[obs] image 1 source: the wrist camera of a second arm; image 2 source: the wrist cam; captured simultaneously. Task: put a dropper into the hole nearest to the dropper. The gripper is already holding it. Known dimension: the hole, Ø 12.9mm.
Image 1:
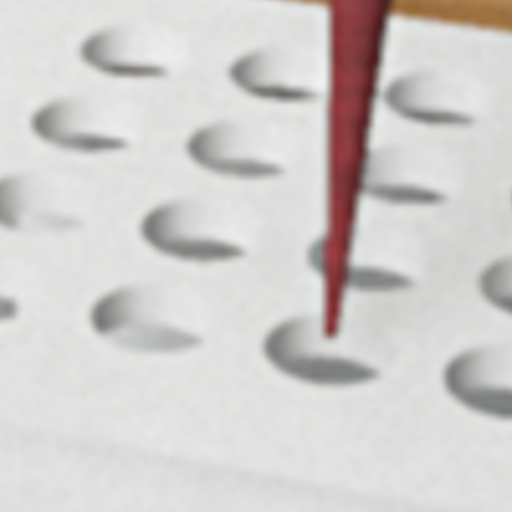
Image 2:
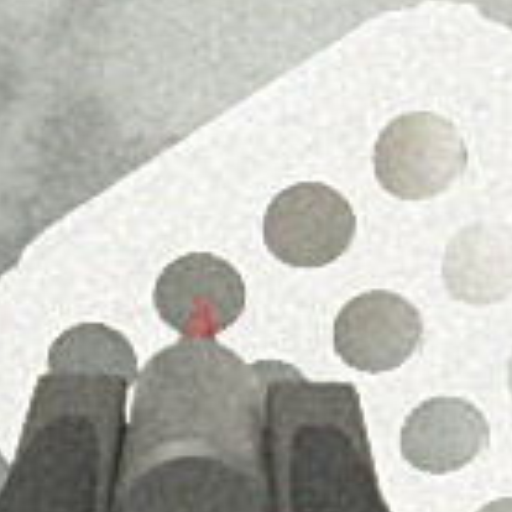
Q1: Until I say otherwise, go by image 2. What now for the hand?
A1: It's lined up and straight, so push it straight in.
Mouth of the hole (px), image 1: (329, 349)
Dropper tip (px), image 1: (330, 334)
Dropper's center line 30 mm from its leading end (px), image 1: (355, 52)
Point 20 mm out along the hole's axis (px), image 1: (345, 166)
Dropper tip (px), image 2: (199, 301)
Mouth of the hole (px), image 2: (199, 298)
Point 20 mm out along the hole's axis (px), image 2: (198, 328)
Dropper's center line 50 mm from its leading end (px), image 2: (196, 389)
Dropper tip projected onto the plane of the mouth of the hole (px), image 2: (199, 298)
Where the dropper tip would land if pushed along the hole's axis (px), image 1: (329, 349)
